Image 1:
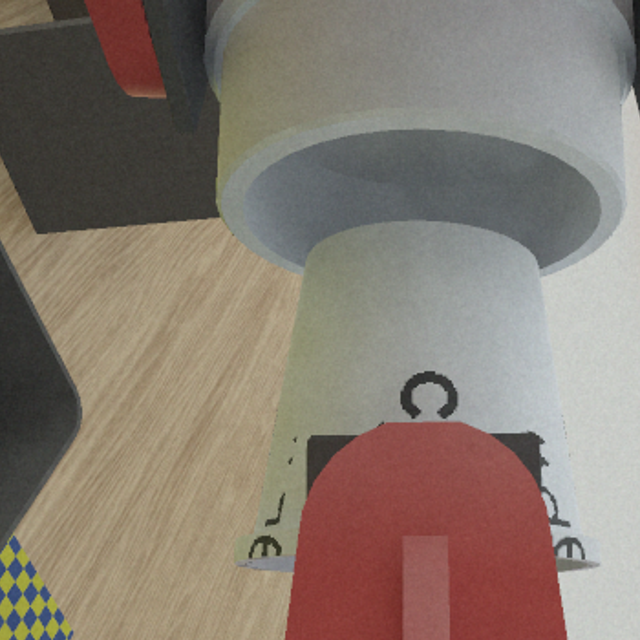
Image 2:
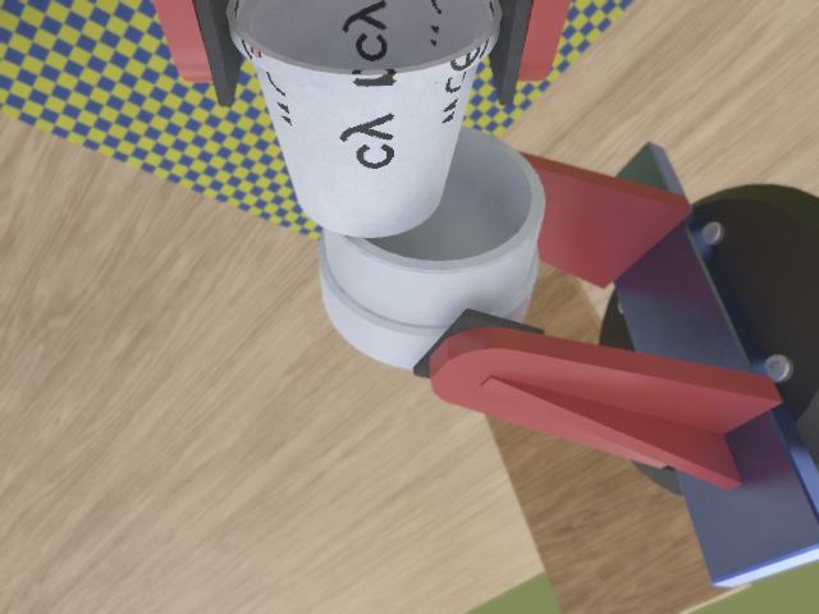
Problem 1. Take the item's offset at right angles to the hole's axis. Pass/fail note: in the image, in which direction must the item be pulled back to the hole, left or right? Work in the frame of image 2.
Right
